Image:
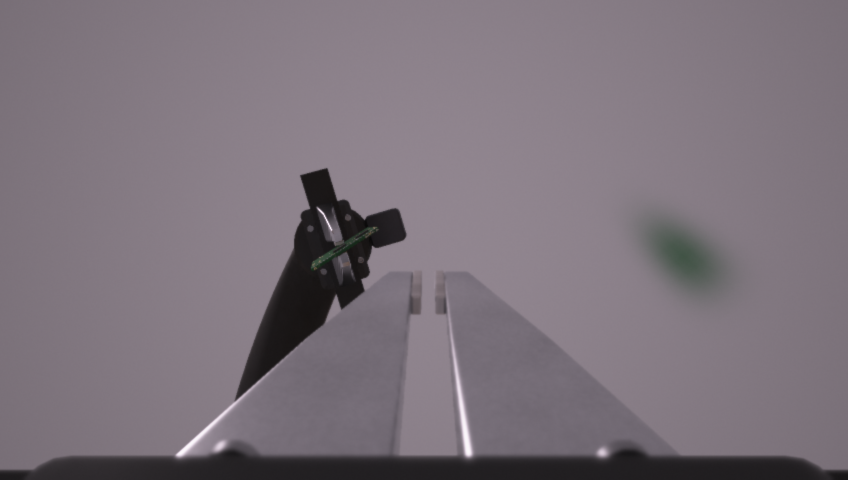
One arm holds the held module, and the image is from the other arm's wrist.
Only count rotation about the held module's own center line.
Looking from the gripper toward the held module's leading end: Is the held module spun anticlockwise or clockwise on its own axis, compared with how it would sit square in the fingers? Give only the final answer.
Clockwise
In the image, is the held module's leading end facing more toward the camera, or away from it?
Toward
